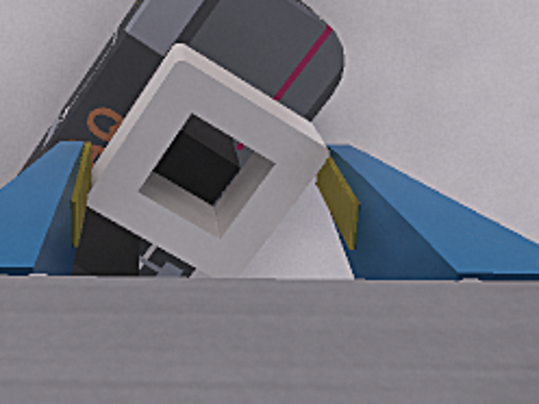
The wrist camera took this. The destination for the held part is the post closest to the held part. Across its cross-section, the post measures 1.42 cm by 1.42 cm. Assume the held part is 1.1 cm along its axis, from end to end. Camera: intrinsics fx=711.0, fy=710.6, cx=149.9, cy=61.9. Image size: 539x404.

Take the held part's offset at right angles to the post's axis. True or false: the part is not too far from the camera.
True
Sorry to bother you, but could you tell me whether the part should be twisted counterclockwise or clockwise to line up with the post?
Clockwise
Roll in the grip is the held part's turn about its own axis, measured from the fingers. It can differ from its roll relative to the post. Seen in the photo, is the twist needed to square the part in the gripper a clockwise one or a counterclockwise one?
It's a counterclockwise twist.
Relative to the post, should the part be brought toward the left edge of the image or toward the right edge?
It should be brought toward the left edge.
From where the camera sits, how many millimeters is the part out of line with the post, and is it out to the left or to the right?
4.0 mm, to the right
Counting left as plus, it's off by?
-4.0 mm
